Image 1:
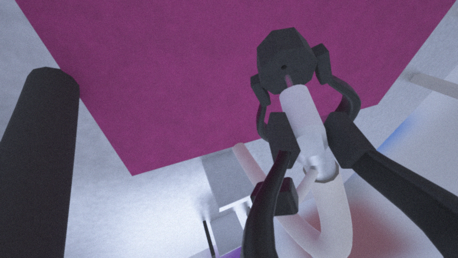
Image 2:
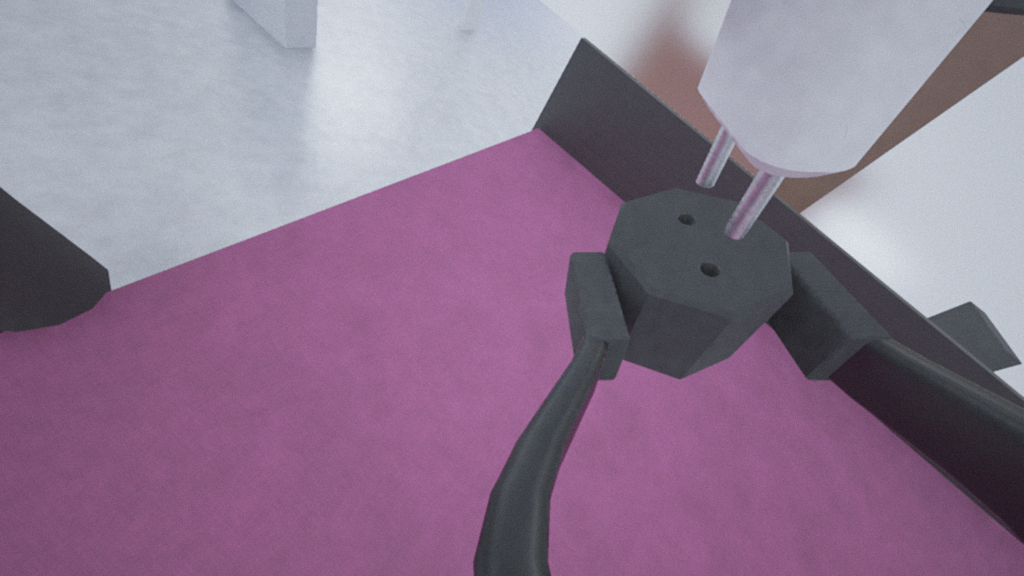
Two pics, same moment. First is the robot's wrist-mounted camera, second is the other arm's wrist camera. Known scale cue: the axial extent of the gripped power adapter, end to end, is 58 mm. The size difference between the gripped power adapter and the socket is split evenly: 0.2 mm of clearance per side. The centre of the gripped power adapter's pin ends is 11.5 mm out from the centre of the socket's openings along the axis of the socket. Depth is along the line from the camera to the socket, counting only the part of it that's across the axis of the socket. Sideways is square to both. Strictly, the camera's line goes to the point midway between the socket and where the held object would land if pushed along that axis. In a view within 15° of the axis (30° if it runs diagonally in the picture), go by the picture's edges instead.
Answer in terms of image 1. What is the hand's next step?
It's lined up and straight, so slide it straight in.
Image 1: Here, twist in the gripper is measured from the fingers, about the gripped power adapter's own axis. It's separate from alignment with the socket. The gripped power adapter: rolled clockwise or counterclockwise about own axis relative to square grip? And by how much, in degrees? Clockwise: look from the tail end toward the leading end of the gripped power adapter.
counterclockwise, 31.1°
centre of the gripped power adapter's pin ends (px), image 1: (289, 84)
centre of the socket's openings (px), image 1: (286, 76)
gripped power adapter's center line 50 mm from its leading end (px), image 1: (307, 135)
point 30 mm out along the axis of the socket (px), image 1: (295, 100)
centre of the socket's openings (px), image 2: (698, 242)
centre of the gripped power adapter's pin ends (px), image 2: (717, 207)
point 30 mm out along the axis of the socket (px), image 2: (758, 134)
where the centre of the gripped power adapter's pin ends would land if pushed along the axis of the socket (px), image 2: (698, 242)
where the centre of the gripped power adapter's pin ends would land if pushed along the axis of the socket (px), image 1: (286, 76)
